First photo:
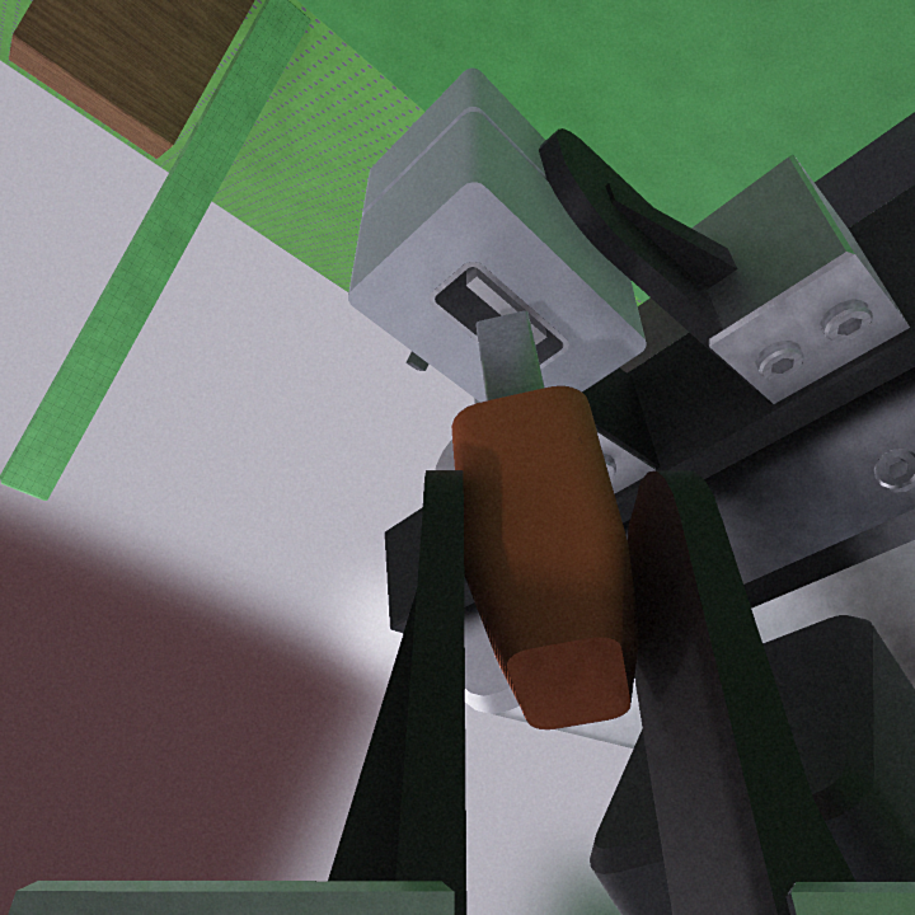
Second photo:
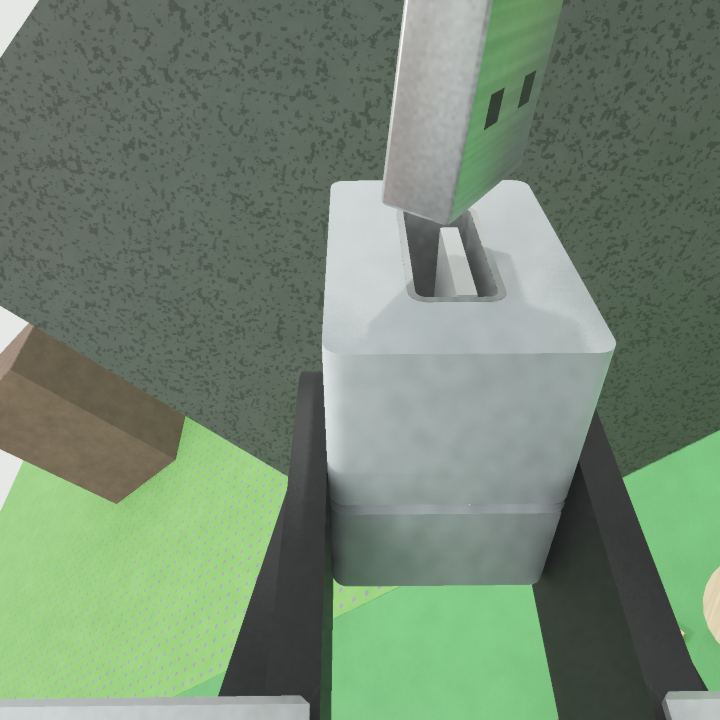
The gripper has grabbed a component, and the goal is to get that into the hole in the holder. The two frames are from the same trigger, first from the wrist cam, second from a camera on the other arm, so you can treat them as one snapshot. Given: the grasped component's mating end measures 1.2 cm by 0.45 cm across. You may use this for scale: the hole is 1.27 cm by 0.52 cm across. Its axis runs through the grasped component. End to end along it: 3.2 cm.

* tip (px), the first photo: [514, 369]
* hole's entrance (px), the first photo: [500, 322]
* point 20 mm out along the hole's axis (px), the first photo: [508, 485]
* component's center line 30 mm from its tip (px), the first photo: [567, 664]
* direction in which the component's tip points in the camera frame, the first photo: [-0.06, -0.69, 0.72]
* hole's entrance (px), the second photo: [445, 248]
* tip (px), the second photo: [455, 184]
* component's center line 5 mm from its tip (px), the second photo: [471, 102]
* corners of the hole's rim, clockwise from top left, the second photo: [402, 209], [469, 209], [500, 297], [415, 297]
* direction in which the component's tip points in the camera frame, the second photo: [-0.09, 0.77, 0.63]
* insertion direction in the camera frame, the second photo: [0.00, 0.78, 0.62]
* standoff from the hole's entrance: 5.3 mm
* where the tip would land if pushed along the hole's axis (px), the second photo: [448, 259]
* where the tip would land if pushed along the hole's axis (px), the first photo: [511, 332]
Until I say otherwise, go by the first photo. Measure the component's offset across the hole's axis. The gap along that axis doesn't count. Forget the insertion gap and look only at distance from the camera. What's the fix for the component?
Move it toward the camera.
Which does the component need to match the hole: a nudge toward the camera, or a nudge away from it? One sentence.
It needs a nudge toward the camera.
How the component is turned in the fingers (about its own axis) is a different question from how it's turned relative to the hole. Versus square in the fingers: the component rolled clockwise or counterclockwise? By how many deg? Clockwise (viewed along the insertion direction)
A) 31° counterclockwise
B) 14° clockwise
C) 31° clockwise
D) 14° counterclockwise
D
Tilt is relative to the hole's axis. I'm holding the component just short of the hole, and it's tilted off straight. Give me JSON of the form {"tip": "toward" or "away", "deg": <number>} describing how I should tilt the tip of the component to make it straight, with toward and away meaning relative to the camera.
{"tip": "toward", "deg": 3}
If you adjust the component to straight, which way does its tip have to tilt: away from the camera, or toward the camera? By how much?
Toward the camera, 3 degrees
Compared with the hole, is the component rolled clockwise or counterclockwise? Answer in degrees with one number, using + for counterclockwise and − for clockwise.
-32
